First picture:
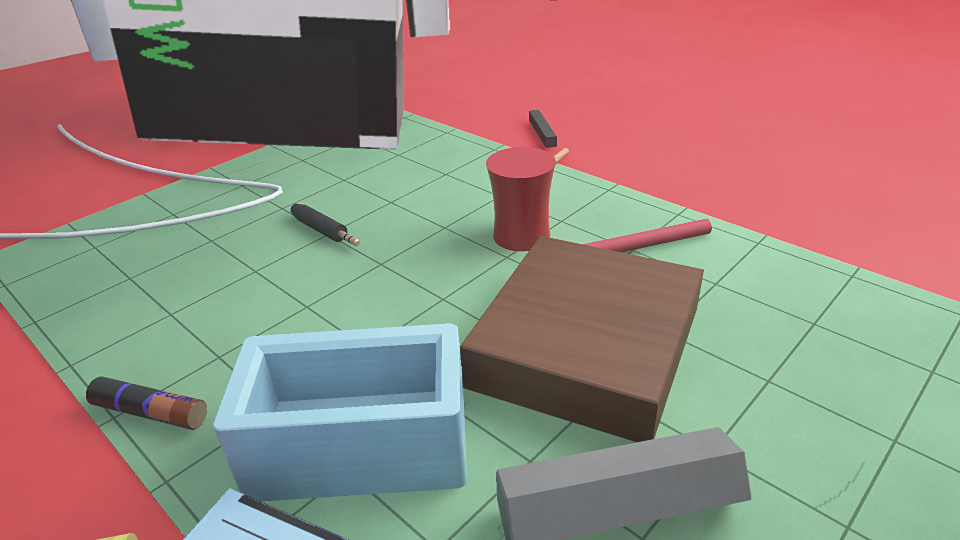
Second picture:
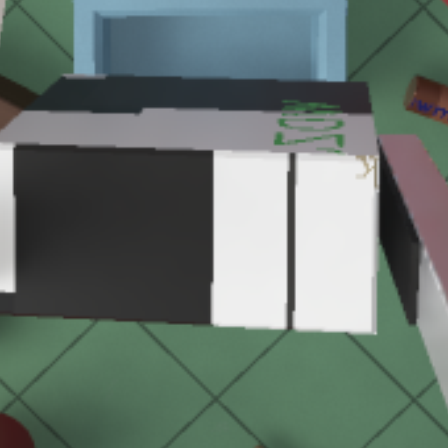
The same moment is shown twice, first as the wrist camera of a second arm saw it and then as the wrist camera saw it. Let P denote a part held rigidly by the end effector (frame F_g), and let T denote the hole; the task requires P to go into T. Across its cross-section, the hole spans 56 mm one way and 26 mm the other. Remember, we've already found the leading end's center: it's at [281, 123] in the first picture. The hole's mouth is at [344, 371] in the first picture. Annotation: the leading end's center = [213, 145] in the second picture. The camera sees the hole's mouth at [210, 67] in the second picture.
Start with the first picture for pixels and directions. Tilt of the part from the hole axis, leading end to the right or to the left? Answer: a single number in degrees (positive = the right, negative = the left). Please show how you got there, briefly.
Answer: Leading end at [281, 123]
20 mm back along its center line: [271, 36]
If it were straight, that would be at [261, 36]
The difference has a component of 9.9 px to the right
At about 4.79 px/mm, that's 9.9 / 4.79 = 2.1 mm
Its tail end leans asin(2.1 / 20) = 6° that way, so its leading end points to the left
Answer: -6

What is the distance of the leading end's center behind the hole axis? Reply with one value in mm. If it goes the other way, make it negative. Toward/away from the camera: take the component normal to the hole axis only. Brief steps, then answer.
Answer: Leading end at [281, 123], hole at [344, 371]
Gap along the axis ≈ 81.8 mm
Pushed straight in, it lands at [340, 377]
Its miss has a component of 4.9 px toward the viewer
Scale that way ≈ 2.22 px/mm
Offset = 4.9 / 2.22 = 2.2 mm
Answer: -2.2

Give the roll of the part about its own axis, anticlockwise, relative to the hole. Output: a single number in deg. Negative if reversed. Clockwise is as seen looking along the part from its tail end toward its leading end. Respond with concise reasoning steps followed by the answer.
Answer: Across its leading end, its midline runs from [162, 118] to [397, 128]
Matched to the hole, that would run from [162, 119] to [397, 128]
So it's rolled about 0°
Answer: 0
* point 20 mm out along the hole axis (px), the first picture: [332, 321]
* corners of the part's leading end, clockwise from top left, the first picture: [180, 100], [400, 109], [394, 149], [143, 140]
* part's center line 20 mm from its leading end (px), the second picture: [201, 179]
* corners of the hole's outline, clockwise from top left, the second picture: [101, 17], [319, 17], [318, 116], [102, 117]
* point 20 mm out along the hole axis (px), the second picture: [210, 84]
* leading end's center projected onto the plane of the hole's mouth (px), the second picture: [213, 57]
